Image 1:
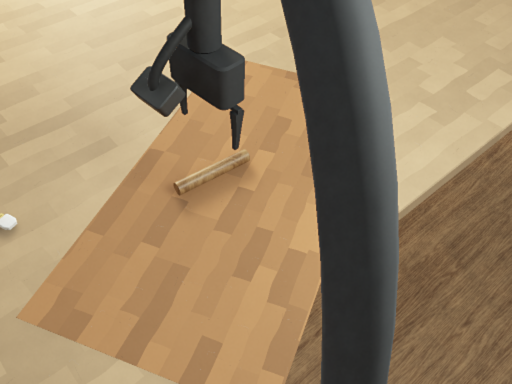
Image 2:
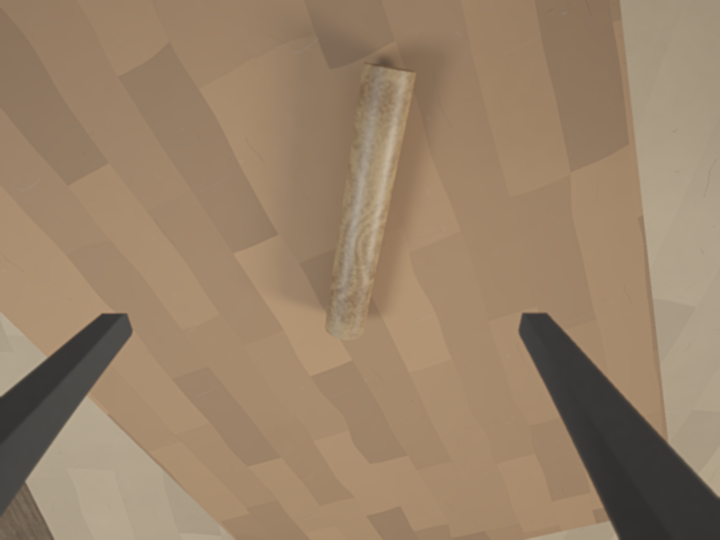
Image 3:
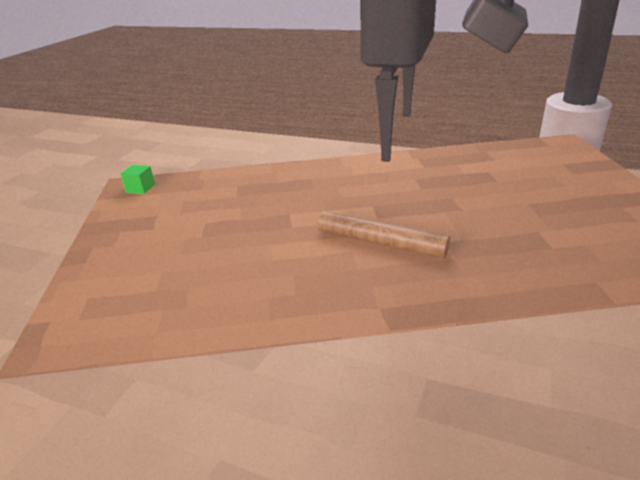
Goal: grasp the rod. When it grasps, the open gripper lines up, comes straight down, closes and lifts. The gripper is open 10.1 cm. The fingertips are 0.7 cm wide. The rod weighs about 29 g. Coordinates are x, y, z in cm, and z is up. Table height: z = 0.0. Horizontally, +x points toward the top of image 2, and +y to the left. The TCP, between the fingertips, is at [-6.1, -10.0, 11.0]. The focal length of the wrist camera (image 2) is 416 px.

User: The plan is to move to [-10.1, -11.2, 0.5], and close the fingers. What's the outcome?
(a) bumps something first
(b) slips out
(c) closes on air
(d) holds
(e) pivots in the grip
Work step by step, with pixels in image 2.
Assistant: Open fingertips: [270, 264] and [462, 264]
Their height above the table: 0.5 cm
Way in: clear.
The fingers overlap it by 1.7 cm from their tips.
Width at the pads: 2.1 cm
Once gripped, the pads press on it about 5° from head-on.
Weight: about 29 g
Center of mass: [363, 218], 2.9 cm horizontally from the middle of where it's gripped
The pads can hold that.
Answer: d

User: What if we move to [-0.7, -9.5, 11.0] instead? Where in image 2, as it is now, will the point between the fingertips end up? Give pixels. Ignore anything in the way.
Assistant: [284, 96]

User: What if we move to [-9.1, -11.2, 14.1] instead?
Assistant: [369, 510]

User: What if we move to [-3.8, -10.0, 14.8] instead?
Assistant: [297, 352]

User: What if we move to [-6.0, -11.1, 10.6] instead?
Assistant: [364, 309]
